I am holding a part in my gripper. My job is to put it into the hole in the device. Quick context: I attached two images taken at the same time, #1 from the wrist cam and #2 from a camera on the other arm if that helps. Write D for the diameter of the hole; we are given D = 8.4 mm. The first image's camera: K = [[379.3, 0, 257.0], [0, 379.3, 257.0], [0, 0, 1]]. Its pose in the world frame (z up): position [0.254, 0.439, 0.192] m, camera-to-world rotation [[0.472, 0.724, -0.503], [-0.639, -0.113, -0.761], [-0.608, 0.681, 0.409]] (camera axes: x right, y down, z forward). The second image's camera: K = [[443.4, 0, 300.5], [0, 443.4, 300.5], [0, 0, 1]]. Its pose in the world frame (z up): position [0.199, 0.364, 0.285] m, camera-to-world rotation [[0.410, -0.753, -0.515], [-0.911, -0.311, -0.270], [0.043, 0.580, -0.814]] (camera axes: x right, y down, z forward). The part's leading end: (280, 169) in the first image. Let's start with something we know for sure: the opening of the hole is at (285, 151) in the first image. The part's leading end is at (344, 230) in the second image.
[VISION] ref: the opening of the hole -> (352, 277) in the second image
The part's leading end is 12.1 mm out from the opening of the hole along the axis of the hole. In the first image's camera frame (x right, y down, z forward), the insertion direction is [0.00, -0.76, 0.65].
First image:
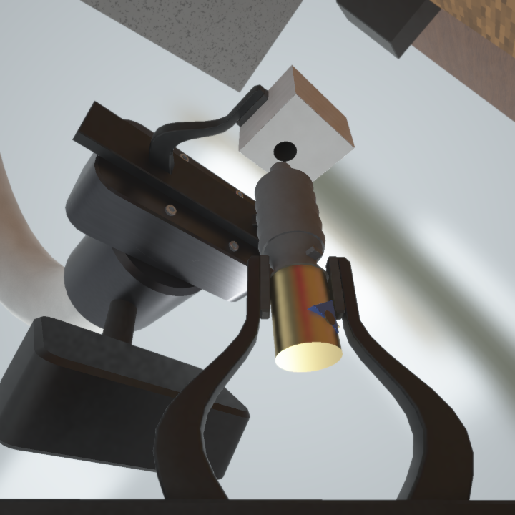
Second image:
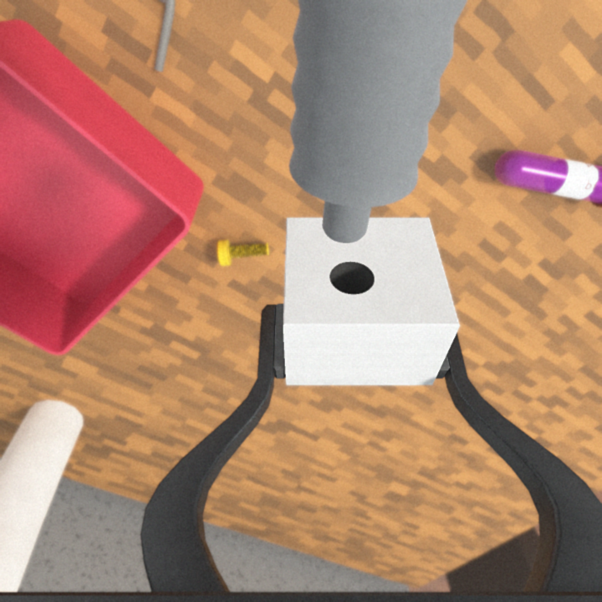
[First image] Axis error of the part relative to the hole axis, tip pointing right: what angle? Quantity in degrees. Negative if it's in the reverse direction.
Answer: -3
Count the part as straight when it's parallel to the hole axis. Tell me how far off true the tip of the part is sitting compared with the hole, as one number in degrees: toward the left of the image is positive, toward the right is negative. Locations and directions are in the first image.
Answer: 3°
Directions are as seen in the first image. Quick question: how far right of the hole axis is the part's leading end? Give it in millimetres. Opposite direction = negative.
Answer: -2.1
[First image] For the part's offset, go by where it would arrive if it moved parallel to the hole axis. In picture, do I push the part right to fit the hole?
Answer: Yes
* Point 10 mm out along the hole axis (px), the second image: (357, 237)
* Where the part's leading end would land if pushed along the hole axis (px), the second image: (339, 279)
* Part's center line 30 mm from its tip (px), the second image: (375, 22)
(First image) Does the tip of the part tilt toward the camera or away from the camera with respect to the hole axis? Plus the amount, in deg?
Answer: Toward, 1 degree
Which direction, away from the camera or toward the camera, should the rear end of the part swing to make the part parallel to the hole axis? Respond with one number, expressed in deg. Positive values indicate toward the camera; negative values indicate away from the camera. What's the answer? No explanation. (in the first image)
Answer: 1
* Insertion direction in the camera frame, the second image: [0.00, 0.64, 0.77]
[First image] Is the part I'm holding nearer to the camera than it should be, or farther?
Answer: It's nearer than it should be.
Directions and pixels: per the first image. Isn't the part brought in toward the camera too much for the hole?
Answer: Yes
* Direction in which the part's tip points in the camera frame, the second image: [-0.05, 0.66, 0.75]
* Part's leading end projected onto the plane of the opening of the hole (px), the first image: (279, 148)
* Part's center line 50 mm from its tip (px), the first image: (299, 294)
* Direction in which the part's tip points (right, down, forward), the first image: [-0.05, -0.77, 0.64]
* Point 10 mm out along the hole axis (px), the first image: (286, 168)
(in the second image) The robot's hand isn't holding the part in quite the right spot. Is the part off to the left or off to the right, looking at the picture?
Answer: It's off to the left.
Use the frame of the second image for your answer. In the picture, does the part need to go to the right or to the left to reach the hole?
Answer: It needs to go to the right.
